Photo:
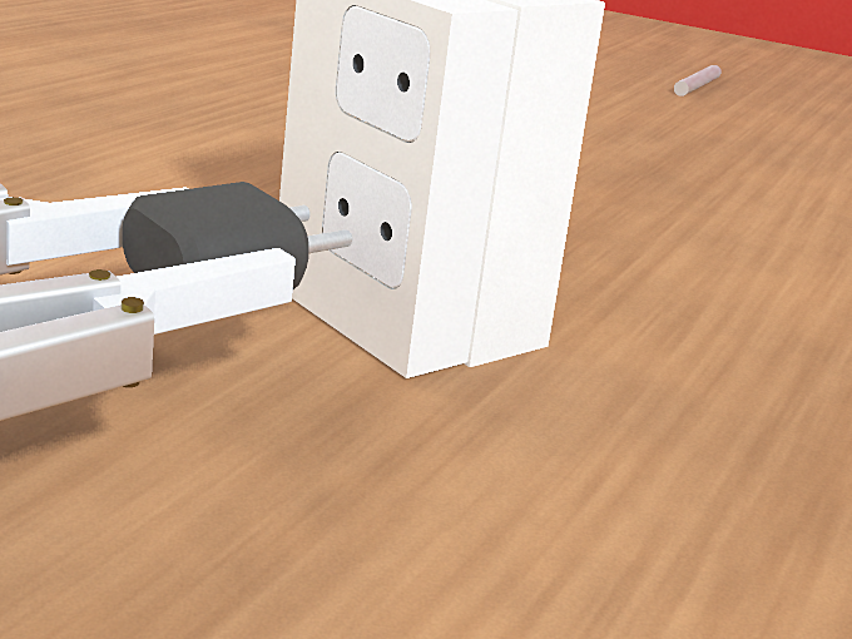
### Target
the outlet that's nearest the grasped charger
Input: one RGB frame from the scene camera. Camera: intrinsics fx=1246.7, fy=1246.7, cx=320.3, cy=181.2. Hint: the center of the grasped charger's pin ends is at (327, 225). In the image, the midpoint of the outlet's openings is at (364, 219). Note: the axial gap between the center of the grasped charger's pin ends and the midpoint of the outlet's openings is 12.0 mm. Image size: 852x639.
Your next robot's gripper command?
It's lined up and straight, so slide it straight in.

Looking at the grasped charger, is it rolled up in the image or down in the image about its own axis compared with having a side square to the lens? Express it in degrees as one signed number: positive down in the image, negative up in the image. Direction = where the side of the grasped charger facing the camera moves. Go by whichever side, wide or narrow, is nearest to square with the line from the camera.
26
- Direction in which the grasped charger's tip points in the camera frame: [0.82, -0.11, 0.57]
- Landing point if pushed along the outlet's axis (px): (363, 218)
